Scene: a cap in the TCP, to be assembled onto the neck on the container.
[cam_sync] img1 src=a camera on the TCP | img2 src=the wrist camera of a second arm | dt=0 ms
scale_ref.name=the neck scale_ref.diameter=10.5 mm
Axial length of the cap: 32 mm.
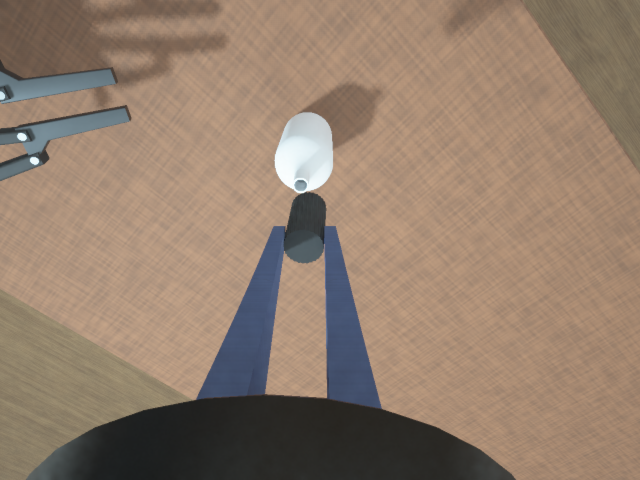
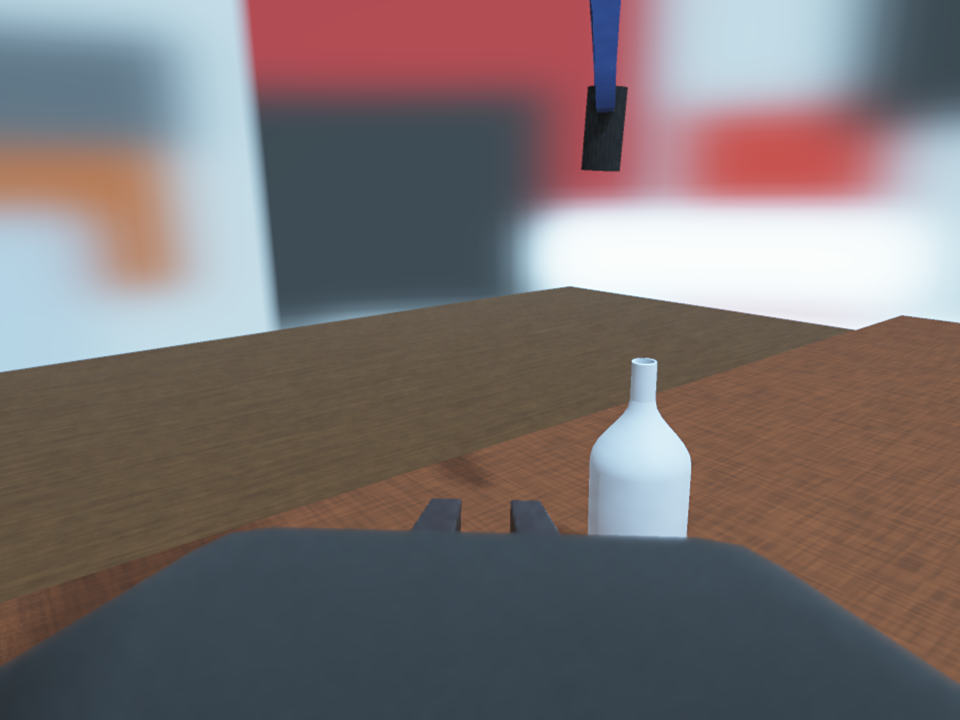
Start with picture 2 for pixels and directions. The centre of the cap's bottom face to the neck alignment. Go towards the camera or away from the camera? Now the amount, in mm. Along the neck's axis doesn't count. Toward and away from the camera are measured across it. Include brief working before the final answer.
Picture 2: leading end at (600, 170), neck at (644, 361)
Picture 1: leading end at (308, 207), neck at (300, 185)
Let g be the gap along the axis, d the offset away from picture 2's camera, and s the offset to the right in picture 2
s ≈ -21.1 mm
In picture 2 it looks 77.7 mm out along the axis: 0.97 g + 0.26 d + 0.01 s = 77.7
In picture 1 it looks 5.1 mm across the axis (right is positive): 1.0 d + 0.1 s = 5.1
Solving: g = 78.4 mm, d = 7.2 mm
=> 7.2 mm towards
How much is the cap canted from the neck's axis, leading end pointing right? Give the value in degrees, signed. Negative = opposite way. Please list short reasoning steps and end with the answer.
Leading end at (600, 170)
20 mm back along its center line: (604, 119)
If it were straight, that would be at (601, 119)
The difference has a component of 3.2 px right
At about 2.52 px/mm, that's 3.2 / 2.52 = 1.3 mm
Its rear end leans asin(1.3 / 20) = 4° that way, so its leading end points left
=> -4
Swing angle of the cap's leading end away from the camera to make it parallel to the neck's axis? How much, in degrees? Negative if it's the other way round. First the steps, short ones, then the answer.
If it were straight, the cap would be seen about 91° from end-on
It's seen about 89° from end-on
Its rear end leans 91 - 89 = 2° towards the camera, so its leading end points away from the camera
=> -2
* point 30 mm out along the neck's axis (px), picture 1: (297, 204)
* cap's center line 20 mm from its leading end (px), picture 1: (305, 230)
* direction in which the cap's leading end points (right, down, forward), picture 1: [0.04, -0.54, 0.84]
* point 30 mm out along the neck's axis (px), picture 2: (647, 291)
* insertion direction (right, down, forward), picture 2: [0.02, 0.97, 0.26]
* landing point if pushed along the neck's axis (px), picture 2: (595, 355)
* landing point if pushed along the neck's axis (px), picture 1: (313, 154)
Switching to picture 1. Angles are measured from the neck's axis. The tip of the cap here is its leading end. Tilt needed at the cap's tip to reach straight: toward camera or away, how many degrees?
Away, 4°
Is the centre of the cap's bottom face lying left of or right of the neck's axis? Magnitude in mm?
5.8 mm right
